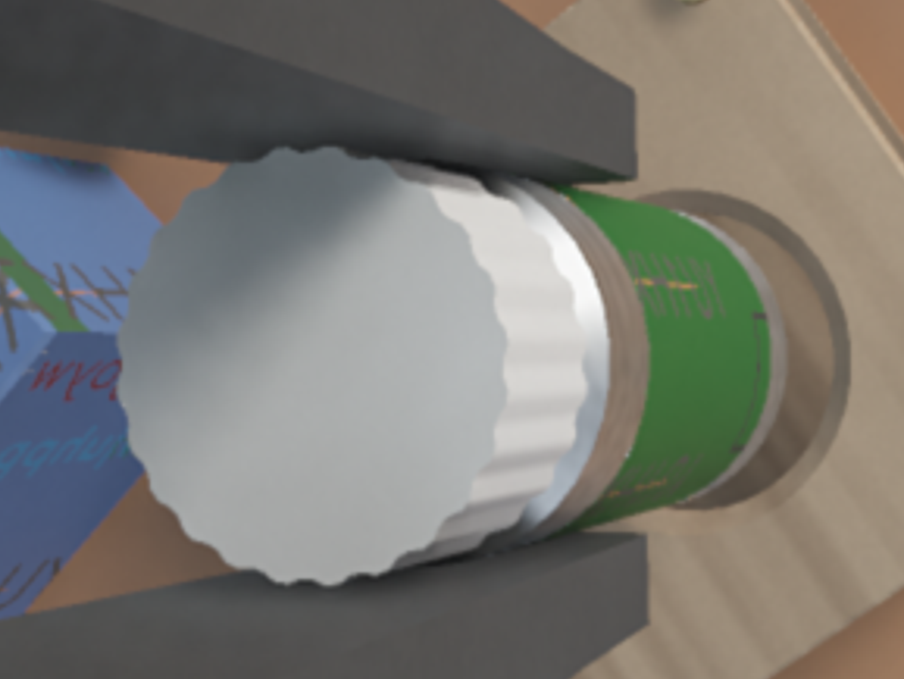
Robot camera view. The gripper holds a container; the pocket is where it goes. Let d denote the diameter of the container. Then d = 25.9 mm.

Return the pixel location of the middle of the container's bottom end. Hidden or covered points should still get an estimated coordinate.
(649, 357)
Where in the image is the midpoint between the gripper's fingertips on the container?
(536, 360)
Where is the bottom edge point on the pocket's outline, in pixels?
(686, 513)
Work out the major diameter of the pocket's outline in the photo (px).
302 px
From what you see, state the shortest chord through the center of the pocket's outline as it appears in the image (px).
286 px
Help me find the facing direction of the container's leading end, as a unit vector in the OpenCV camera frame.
[0.28, -0.02, 0.96]
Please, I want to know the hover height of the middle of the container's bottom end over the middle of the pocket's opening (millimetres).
8 mm
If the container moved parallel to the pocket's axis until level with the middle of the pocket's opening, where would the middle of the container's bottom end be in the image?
(678, 356)
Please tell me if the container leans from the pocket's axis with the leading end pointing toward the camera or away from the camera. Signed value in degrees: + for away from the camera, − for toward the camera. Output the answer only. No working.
0.1
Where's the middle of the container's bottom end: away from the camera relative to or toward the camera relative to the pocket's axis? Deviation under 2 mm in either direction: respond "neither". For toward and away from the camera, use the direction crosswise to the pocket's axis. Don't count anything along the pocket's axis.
neither
